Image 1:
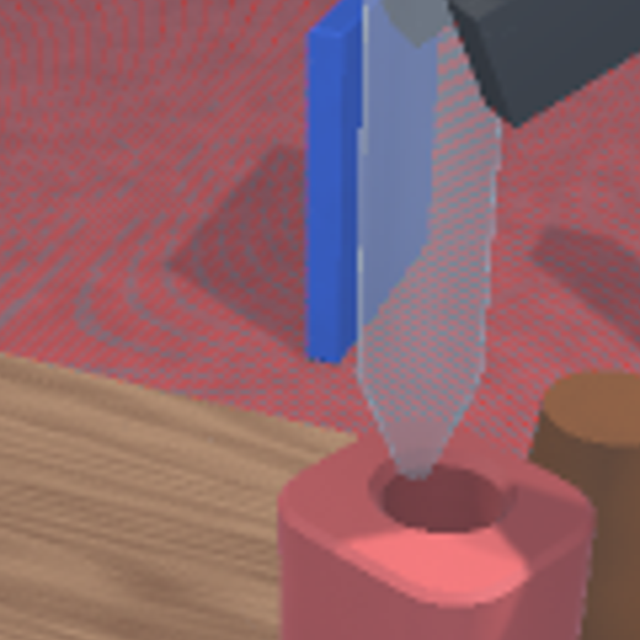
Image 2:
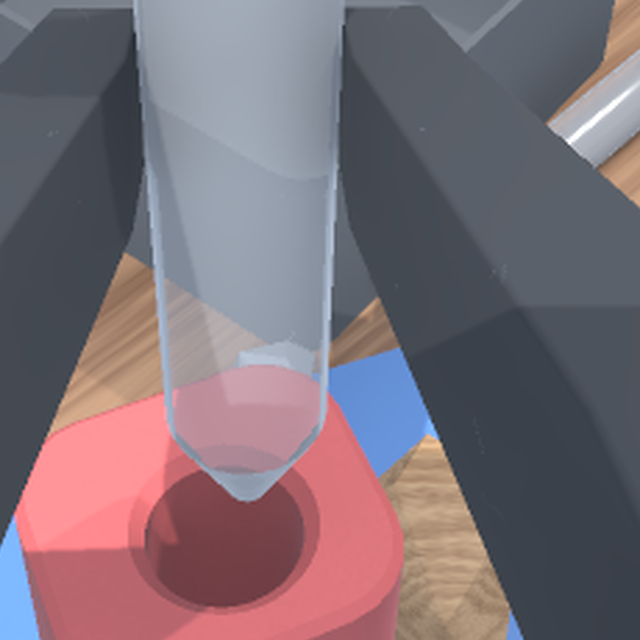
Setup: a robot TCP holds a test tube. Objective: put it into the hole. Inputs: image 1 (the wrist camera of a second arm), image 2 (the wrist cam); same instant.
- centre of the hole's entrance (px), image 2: (224, 525)
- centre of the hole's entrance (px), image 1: (443, 489)
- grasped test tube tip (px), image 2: (247, 485)
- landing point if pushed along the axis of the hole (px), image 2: (248, 497)
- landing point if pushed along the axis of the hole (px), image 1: (412, 485)
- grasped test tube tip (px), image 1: (413, 470)
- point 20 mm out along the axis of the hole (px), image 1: (450, 372)
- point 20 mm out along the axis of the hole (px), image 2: (221, 430)
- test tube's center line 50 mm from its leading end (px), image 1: (430, 146)
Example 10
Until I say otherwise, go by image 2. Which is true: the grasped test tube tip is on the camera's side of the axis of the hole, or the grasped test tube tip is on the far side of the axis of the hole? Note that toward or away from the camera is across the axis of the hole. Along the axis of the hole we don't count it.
far side
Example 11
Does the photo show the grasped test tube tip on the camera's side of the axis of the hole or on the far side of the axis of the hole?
far side
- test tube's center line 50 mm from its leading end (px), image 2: (242, 209)
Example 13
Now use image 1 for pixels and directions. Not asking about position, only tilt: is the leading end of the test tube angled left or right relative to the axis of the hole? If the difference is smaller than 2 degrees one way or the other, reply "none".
none
